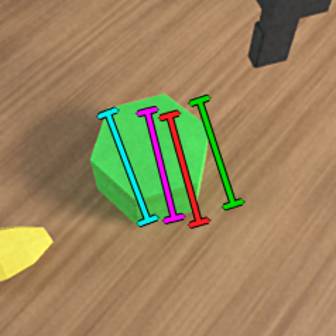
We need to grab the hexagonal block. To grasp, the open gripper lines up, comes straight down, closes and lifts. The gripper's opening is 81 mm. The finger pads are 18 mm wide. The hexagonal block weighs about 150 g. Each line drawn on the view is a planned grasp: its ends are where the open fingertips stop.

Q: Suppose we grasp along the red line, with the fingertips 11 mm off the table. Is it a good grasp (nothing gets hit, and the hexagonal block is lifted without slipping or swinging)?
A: Yes.
